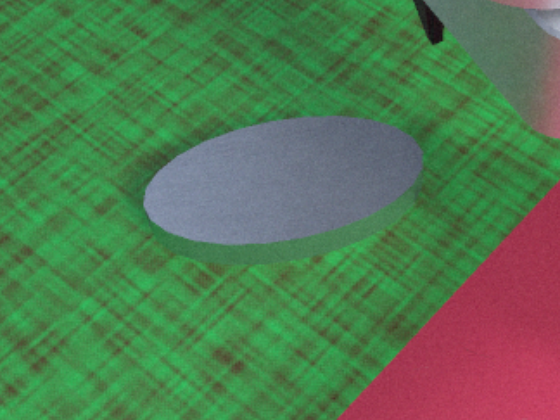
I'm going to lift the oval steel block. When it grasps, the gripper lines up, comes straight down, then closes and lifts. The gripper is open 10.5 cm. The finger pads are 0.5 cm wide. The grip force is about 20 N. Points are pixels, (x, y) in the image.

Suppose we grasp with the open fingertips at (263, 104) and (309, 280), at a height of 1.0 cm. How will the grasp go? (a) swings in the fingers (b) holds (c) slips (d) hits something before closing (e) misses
b
